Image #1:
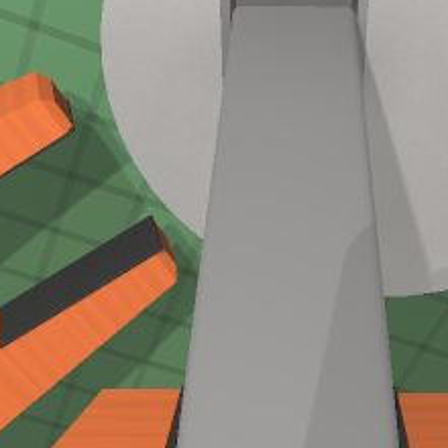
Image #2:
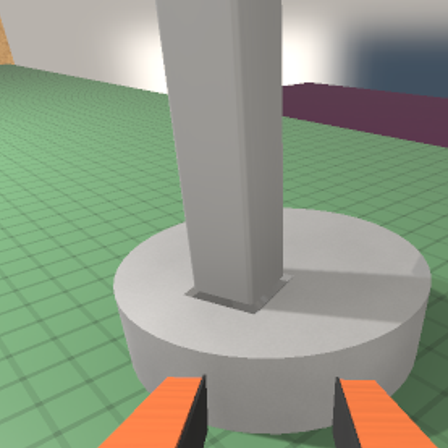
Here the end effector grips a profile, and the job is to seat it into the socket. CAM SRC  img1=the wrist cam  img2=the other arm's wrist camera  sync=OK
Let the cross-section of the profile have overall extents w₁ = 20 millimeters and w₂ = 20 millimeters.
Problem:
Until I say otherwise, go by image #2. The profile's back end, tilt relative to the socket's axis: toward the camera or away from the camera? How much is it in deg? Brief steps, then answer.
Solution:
If it were straight, the profile would be seen about 61° from end-on
It's seen about 61° from end-on
Its back end leans 61 - 61 = 0°
Answer: 0 deg

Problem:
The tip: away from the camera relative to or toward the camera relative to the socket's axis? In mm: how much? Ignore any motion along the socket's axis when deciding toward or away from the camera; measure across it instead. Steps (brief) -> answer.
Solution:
Image #2: tip at [240, 281], socket at [240, 285]
Image #1: tip at [293, 63], socket at [293, 60]
Let g be the gap along the axis, d the offset away from image #2's camera, and s the offset to the right in image #2
s ≈ 0.0 mm
In image #2 it looks 1.0 mm out along the axis: 0.87 g + 0.49 d = 1.0
In image #1 it looks 0.0 mm across the axis (right is positive): 0.84 d + 0.54 s = 0.0
Solving: g = 1.1 mm, d = 0.0 mm
Answer: 0.0 mm
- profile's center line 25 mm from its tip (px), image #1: [292, 138]
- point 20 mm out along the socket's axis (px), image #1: [292, 118]
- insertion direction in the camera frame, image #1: [0.01, -0.63, 0.78]
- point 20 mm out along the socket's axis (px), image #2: [235, 220]
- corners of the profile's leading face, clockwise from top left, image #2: [192, 289], [229, 261], [285, 274], [252, 305]
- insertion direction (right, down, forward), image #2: [0.02, 0.81, 0.59]
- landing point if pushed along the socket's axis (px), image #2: [240, 285]
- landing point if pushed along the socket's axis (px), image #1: [293, 60]
